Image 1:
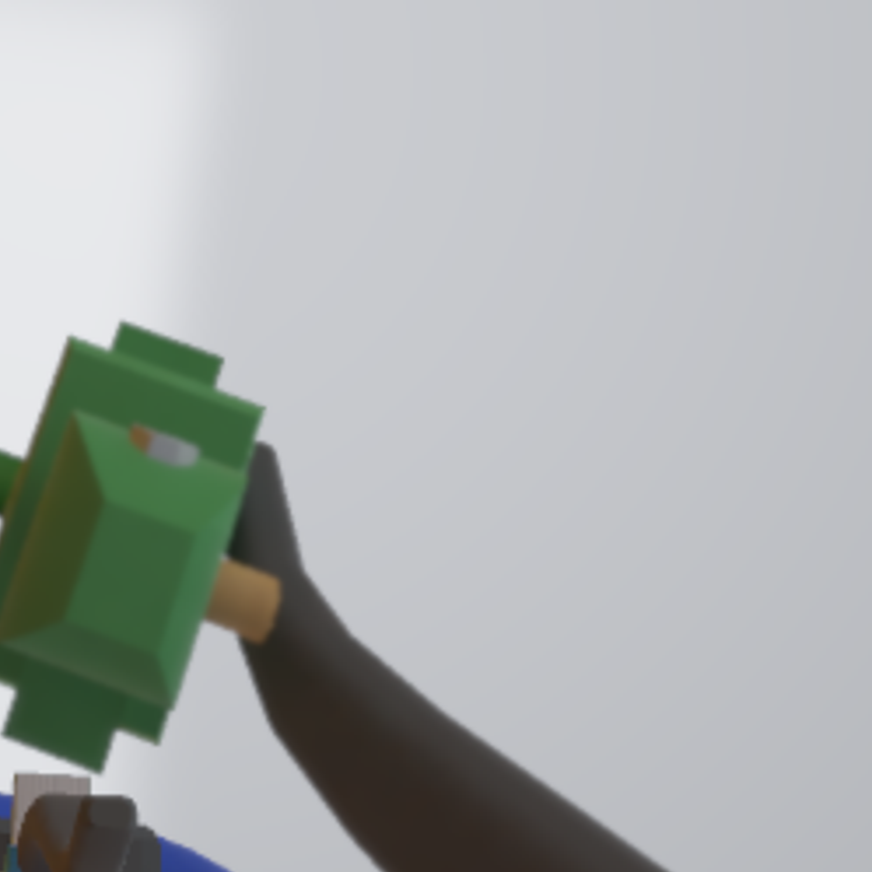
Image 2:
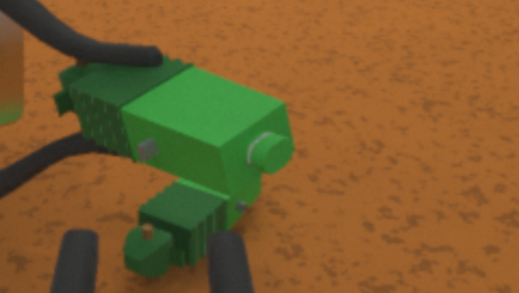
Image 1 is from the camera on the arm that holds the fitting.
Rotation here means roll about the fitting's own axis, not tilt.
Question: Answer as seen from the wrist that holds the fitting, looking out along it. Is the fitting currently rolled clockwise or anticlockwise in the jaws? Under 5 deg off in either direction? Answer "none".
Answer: Clockwise

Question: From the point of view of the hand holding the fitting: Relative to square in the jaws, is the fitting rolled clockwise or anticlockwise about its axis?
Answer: Clockwise

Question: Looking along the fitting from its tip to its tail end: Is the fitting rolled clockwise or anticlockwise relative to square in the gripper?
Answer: Anticlockwise
